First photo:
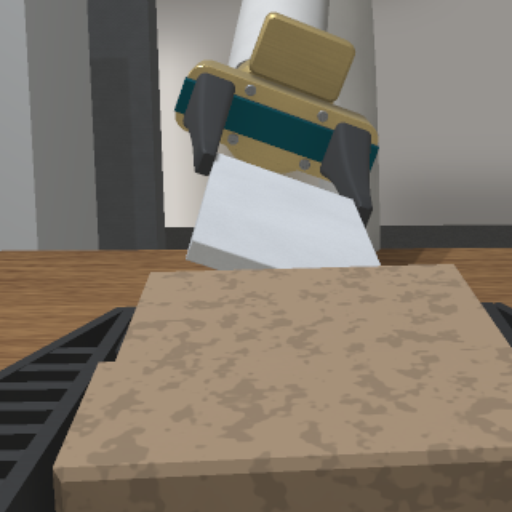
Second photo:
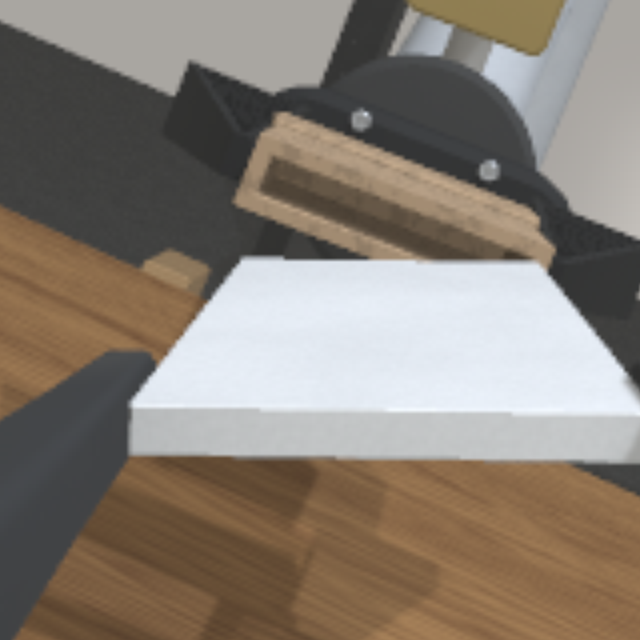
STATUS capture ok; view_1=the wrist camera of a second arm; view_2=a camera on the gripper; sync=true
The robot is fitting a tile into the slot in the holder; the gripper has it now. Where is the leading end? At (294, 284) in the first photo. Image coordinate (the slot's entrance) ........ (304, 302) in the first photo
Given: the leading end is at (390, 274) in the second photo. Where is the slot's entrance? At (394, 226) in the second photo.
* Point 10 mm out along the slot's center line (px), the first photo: (302, 283)
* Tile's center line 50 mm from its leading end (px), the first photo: (287, 220)
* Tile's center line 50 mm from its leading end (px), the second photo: (391, 335)
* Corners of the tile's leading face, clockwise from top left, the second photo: (242, 258), (538, 262), (538, 291), (242, 286)
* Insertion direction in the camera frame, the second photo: [0.00, -0.03, 1.00]
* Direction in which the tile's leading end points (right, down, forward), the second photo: [0.01, -0.03, 1.00]
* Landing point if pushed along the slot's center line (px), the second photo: (390, 255)
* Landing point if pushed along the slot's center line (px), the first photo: (298, 327)
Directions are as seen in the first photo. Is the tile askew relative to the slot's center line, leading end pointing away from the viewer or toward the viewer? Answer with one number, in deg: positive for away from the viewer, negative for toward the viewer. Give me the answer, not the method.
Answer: 0
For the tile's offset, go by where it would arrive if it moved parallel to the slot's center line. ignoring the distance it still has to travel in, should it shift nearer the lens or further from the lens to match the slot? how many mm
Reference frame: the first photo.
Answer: nearer the lens, 4.8 mm
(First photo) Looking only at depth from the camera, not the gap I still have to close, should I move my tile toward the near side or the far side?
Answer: Toward the near side.
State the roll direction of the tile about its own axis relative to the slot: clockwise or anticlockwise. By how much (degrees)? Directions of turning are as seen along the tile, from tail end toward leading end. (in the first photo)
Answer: Anticlockwise, 21 degrees
